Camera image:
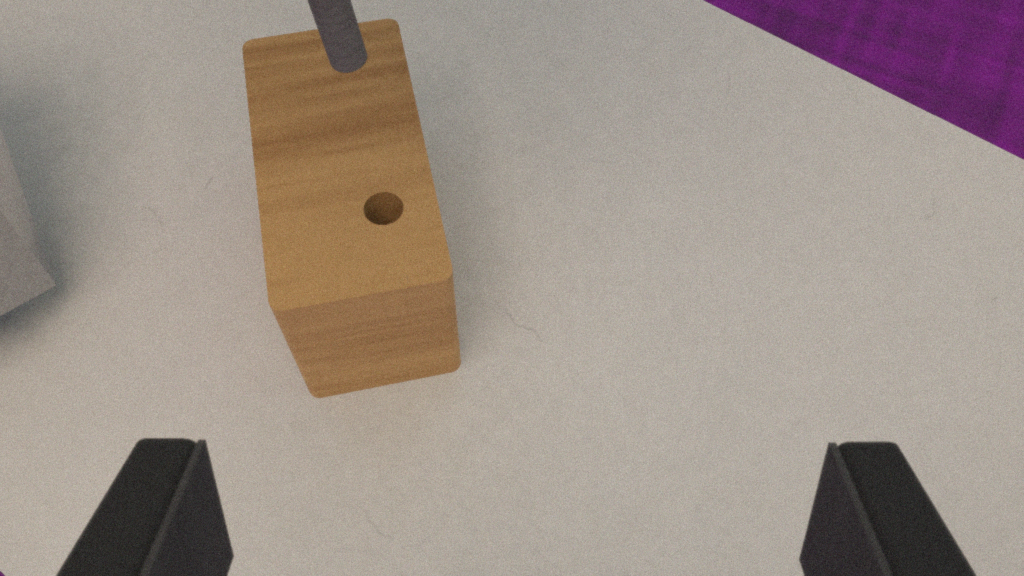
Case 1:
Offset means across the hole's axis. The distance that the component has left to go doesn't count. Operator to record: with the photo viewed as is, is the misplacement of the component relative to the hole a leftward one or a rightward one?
Leftward

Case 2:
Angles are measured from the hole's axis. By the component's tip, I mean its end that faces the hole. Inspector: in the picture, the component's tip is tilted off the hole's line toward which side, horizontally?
Right

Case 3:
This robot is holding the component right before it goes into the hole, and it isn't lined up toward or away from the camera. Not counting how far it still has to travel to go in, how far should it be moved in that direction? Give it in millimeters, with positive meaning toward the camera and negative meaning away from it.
+3.2 mm

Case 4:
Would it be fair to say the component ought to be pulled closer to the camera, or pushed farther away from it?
pulled

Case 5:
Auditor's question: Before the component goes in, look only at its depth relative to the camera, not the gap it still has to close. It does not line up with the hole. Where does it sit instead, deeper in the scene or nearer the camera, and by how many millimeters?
Deeper in the scene, 3.2 mm
